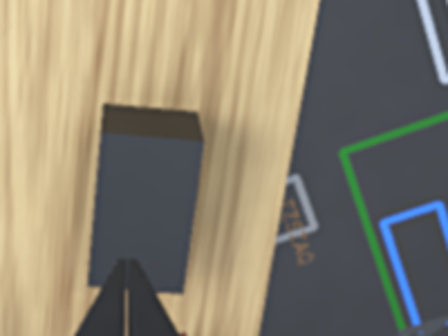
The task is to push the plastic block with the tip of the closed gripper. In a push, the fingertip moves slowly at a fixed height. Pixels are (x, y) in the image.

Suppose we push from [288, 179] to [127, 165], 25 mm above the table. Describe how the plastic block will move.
It slides, and turns counterclockwise by about 35° (seen from above).
